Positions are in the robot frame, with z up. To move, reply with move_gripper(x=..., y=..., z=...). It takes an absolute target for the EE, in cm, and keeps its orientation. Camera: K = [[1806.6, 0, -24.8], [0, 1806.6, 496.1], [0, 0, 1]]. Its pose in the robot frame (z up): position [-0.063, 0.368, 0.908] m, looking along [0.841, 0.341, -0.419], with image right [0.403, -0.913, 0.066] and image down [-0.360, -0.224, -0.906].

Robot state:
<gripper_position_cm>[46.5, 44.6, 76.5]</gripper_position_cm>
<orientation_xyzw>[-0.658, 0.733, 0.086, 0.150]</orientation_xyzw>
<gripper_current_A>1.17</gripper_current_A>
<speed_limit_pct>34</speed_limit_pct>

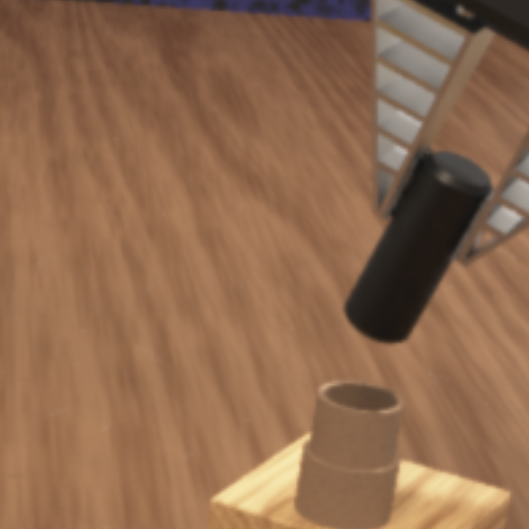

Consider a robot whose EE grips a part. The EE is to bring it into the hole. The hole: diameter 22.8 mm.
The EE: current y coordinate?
44.6 cm
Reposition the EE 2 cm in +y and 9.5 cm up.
move_gripper(x=46.5, y=46.6, z=86.0)
